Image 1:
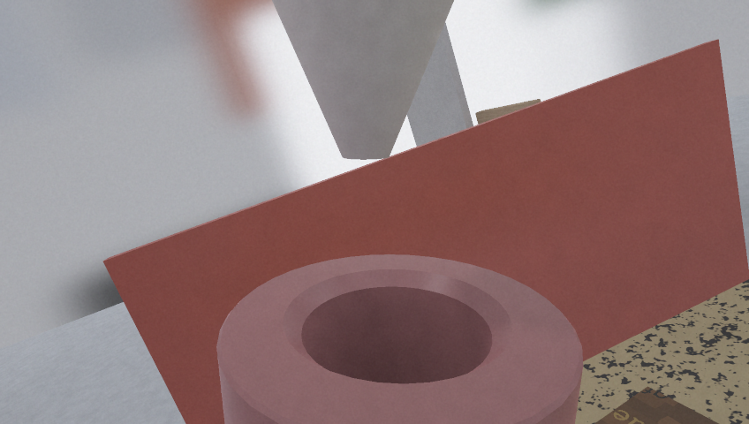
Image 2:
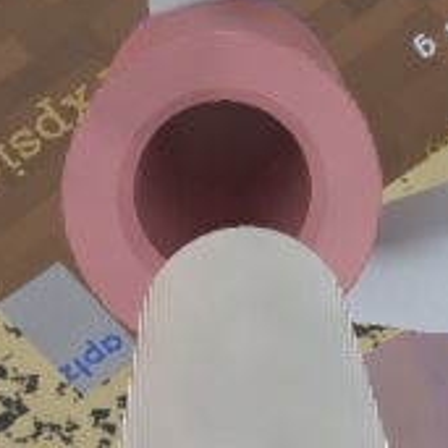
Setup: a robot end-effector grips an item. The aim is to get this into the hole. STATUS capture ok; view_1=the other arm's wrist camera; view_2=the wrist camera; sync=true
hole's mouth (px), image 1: [395, 311]
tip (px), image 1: [365, 156]
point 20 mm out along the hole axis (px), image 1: [398, 145]
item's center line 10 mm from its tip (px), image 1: [364, 58]
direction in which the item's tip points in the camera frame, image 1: [0.01, 0.97, 0.25]
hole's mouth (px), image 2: [222, 193]
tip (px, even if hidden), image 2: [240, 268]
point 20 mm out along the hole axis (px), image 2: [222, 243]
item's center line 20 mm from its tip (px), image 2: [245, 341]
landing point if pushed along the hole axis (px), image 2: [238, 218]
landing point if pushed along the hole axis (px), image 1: [366, 315]
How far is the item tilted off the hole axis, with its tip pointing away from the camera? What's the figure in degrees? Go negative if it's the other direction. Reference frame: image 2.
0
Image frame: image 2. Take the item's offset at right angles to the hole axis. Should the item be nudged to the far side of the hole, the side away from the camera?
No
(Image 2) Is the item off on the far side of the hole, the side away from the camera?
Yes
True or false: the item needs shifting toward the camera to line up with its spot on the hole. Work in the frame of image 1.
False
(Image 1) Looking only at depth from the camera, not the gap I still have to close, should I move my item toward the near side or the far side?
Toward the far side.
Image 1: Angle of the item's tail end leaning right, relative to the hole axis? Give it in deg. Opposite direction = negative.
0
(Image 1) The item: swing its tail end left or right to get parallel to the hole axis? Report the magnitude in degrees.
0°
